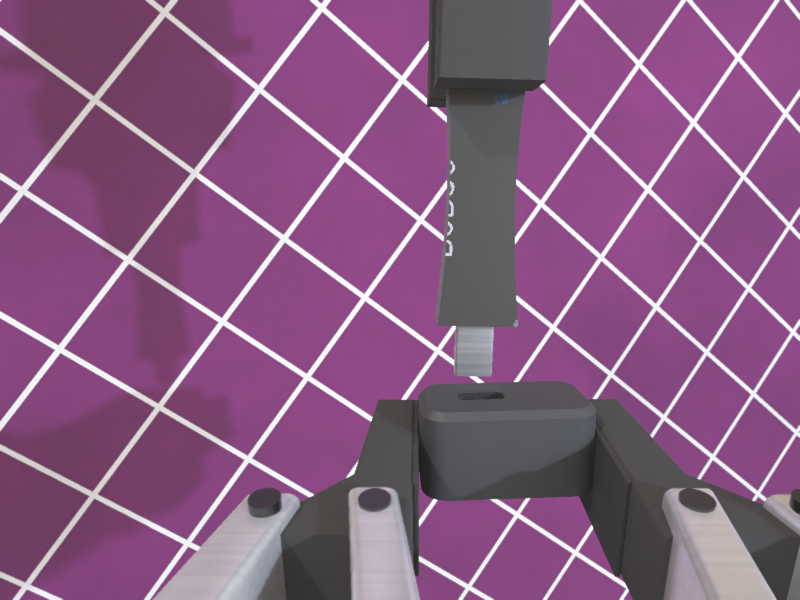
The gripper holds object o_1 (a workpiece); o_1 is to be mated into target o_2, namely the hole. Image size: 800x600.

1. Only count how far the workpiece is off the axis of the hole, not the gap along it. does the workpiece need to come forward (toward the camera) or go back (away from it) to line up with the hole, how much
forward, 10.3 mm

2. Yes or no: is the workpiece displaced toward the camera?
No

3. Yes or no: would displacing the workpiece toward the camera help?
Yes

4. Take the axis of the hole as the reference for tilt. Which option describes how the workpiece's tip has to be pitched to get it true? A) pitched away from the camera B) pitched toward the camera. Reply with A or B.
A

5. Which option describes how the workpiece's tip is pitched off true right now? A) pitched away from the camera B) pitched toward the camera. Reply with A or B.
B

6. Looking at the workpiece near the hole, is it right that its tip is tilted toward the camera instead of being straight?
Yes

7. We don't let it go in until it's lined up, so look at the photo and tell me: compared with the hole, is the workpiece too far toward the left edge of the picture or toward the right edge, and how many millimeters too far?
Toward the left edge, 1.7 mm

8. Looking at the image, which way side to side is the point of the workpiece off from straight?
Left

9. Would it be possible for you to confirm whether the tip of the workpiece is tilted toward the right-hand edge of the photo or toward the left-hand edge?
It is tilted toward the left-hand edge.

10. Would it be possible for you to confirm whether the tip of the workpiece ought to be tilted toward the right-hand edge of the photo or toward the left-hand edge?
It ought to be tilted toward the right-hand edge.
